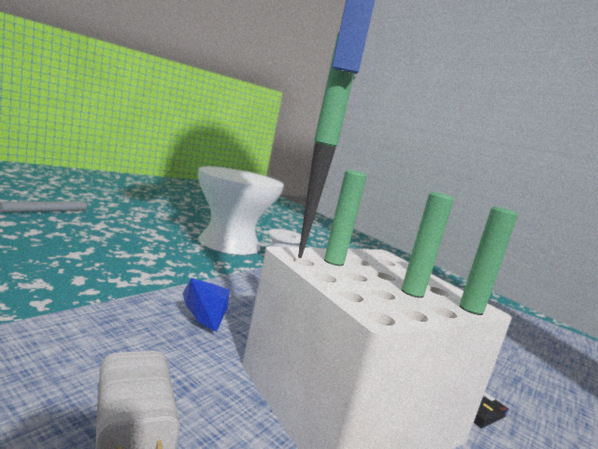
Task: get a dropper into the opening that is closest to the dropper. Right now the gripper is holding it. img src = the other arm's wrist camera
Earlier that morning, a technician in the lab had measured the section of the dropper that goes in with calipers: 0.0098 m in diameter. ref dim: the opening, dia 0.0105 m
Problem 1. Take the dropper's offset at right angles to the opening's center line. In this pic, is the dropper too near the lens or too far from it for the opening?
Too near

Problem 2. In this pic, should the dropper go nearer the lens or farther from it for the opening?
Farther
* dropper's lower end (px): (299, 257)
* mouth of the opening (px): (303, 261)
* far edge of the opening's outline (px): (304, 258)
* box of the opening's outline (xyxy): [293, 257, 314, 266]
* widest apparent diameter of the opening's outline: 22 px
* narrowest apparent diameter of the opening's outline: 7 px
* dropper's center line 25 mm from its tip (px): (311, 206)
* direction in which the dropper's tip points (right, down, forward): [-0.21, 0.95, 0.22]
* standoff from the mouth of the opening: 2.9 mm
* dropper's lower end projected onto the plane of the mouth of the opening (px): (298, 263)
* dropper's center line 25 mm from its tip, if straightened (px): (311, 206)
